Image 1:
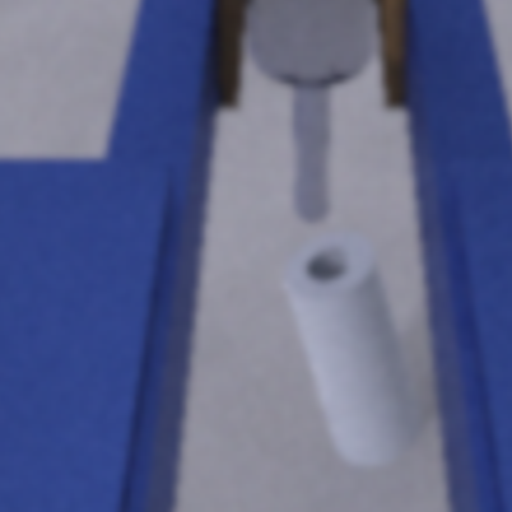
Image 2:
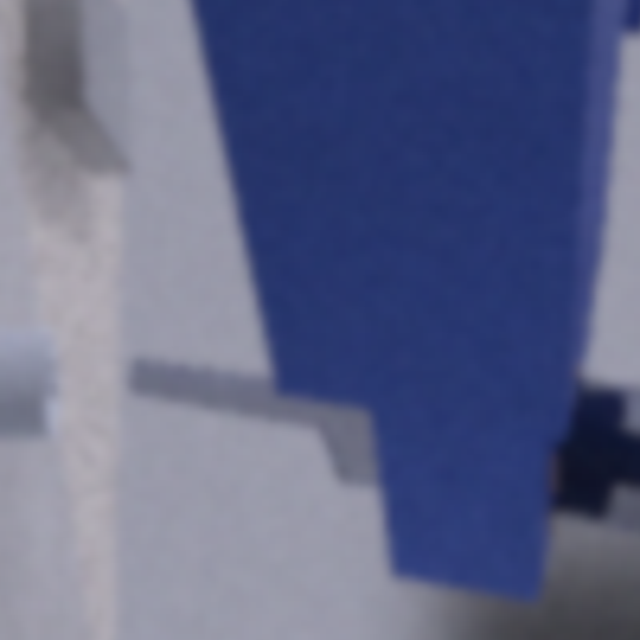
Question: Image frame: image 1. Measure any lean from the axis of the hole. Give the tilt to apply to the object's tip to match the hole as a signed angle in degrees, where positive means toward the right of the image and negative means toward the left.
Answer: +13°

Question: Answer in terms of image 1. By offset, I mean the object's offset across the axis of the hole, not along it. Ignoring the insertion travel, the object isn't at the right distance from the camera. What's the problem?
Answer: It's too close to the camera.

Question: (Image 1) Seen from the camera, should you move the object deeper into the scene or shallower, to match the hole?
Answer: Deeper

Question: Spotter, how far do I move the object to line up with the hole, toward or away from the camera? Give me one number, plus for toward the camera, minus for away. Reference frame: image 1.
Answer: -1.3 mm

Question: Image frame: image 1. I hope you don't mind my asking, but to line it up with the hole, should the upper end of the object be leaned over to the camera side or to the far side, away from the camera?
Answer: Far side
